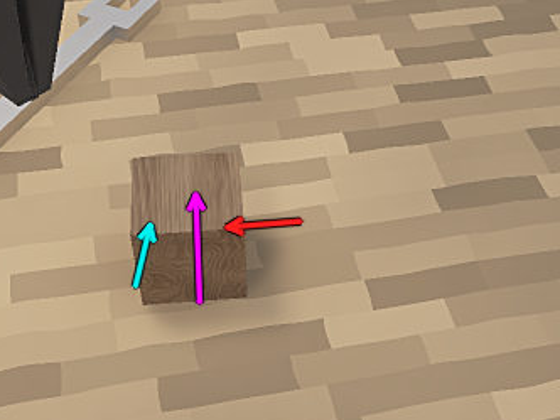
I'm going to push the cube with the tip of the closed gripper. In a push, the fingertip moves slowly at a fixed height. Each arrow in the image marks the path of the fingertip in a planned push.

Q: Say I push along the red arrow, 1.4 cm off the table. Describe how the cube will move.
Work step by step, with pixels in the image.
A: The push goes from [299, 221] to [227, 227].
In the image, it goes mostly left.
The center of mass is at [190, 228]. Projected to the push's height, it's at [192, 245].
The push's line passes above the center of mass.
Pushing left, above the center of mass, turns it counterclockwise.
Answer: It slides, and turns counterclockwise by about 20° (seen from above).
